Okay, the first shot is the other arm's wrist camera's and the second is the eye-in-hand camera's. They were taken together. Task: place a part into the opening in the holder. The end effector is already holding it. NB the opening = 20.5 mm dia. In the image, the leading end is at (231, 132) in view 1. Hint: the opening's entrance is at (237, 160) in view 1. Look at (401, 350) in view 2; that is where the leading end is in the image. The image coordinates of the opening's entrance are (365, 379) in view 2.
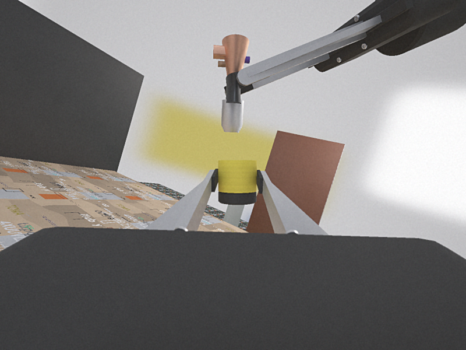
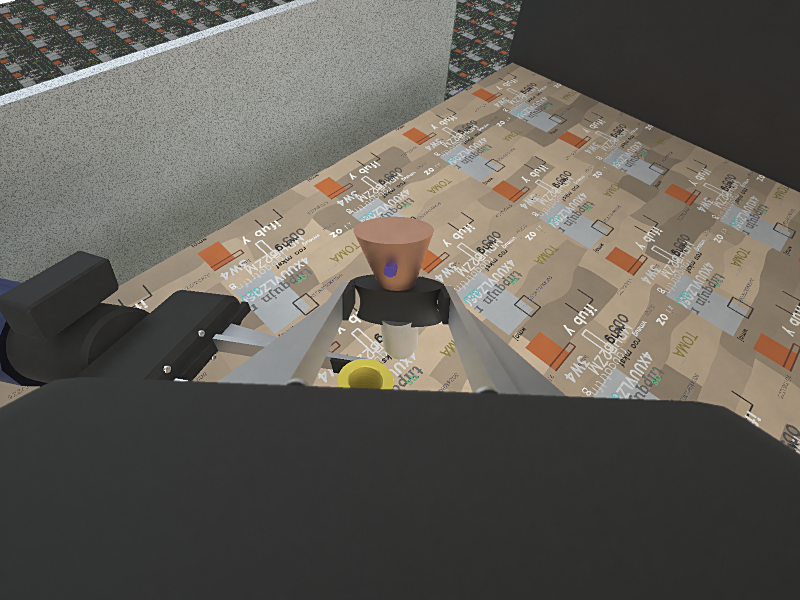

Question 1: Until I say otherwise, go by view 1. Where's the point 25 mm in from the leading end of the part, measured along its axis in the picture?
(232, 103)
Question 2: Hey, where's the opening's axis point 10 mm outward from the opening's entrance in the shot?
(237, 148)
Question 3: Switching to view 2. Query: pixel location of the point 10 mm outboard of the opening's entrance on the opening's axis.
(367, 368)
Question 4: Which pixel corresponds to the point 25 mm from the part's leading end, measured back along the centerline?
(398, 316)
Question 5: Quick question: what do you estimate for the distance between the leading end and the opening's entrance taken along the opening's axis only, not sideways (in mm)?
26.3
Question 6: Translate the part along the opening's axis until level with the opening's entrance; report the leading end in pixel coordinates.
(395, 381)
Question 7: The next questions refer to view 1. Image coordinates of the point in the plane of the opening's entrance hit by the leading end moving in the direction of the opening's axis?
(231, 161)
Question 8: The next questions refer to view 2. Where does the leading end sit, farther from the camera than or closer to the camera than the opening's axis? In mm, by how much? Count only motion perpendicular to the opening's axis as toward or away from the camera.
2.2 mm farther
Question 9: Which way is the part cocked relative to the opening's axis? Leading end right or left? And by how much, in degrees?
10° right
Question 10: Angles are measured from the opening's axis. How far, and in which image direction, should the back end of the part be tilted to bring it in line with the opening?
10° to the right
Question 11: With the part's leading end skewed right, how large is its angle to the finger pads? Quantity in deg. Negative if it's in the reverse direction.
5
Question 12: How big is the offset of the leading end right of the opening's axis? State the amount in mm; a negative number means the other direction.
17.3
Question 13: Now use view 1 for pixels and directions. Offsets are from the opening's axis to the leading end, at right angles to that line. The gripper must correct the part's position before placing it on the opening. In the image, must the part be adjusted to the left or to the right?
To the right
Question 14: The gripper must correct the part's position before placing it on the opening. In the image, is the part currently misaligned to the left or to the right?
To the left
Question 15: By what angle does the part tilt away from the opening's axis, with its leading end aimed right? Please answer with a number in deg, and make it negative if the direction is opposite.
-3
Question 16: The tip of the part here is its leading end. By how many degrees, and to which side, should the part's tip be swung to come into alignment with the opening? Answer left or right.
3 degrees, right
